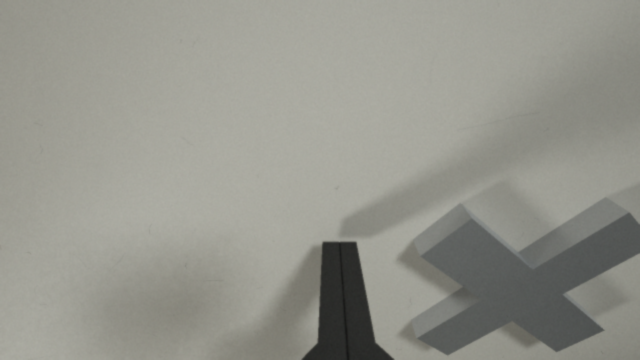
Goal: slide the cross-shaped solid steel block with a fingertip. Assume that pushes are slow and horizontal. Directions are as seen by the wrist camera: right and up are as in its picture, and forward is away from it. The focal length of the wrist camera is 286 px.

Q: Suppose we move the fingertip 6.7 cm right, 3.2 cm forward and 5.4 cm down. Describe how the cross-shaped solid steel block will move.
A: It slides, and turns counterclockwise by about 20° (seen from above).

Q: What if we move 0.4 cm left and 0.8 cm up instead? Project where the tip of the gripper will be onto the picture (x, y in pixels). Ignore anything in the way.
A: (329, 231)

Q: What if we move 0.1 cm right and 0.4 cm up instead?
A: (341, 240)

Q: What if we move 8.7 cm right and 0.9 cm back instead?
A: (543, 253)

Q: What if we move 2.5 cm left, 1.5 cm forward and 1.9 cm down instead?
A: (289, 279)
